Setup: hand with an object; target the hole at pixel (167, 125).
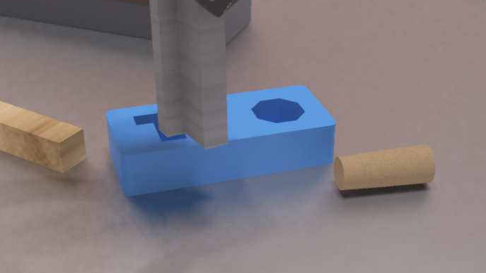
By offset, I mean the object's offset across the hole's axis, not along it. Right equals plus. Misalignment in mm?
11.3 mm
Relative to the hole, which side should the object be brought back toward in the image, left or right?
Left
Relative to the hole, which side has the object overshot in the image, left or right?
Right
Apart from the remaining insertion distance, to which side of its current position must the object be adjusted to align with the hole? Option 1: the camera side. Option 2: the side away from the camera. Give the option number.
2
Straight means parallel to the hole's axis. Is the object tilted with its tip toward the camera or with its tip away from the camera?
It's tilted 5° with its tip toward the camera.
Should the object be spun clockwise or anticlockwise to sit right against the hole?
clockwise
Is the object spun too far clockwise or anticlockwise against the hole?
anticlockwise
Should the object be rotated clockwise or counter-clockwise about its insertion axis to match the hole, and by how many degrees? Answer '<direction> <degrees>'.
clockwise 12
